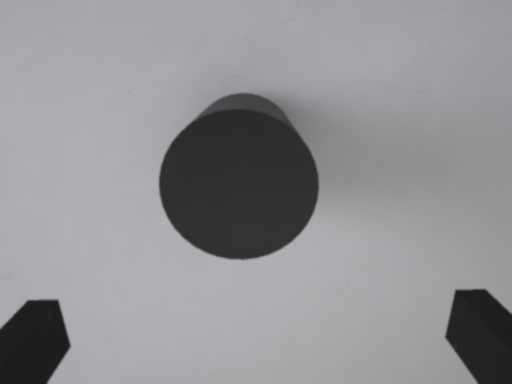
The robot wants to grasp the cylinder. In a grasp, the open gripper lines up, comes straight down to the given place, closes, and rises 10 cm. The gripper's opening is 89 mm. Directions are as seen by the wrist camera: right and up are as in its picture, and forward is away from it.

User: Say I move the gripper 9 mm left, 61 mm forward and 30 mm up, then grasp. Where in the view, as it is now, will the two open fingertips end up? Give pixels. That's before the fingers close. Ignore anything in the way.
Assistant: (128, 190) and (343, 185)

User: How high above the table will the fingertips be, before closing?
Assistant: 89 mm

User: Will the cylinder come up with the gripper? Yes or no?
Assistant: No

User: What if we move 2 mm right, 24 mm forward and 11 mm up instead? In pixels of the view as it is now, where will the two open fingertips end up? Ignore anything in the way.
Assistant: (117, 255) and (409, 248)

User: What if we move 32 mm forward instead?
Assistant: (122, 283) and (391, 276)

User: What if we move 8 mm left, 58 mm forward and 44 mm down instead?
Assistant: (126, 374) and (346, 368)

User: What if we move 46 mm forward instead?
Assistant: (136, 272) and (377, 266)

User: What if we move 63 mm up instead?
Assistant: (68, 51) and (446, 43)
